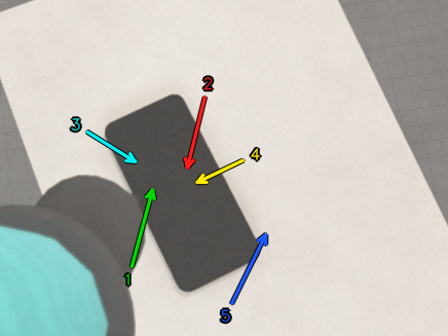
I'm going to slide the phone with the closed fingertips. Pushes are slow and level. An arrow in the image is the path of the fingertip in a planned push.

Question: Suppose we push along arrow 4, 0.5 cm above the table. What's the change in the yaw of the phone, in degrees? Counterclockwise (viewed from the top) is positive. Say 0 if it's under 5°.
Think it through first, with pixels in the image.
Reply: The push goes from [242, 160] to [197, 182].
In the image, it goes mostly left.
The center of mass is at [180, 190].
The push's line passes through the center of mass.
Pushing left, through the center of mass, slides it with almost no turn.
Answer: 0
